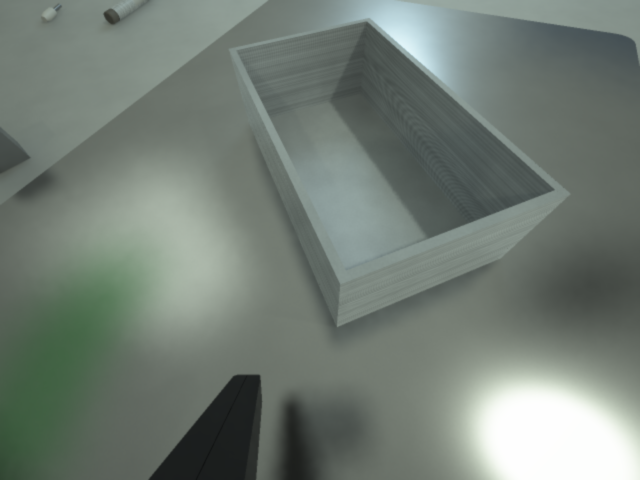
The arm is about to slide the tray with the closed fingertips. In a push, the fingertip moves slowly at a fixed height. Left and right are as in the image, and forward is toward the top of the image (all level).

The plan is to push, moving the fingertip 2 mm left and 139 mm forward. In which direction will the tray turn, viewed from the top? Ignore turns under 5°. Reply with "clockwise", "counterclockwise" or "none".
clockwise

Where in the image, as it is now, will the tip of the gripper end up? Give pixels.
(278, 105)

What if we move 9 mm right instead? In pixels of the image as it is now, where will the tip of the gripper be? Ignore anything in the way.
(278, 384)

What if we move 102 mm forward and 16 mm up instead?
(270, 122)

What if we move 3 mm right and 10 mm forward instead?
(262, 349)

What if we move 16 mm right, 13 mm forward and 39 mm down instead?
(310, 359)

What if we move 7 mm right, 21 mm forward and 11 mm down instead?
(282, 323)

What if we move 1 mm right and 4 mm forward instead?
(255, 371)
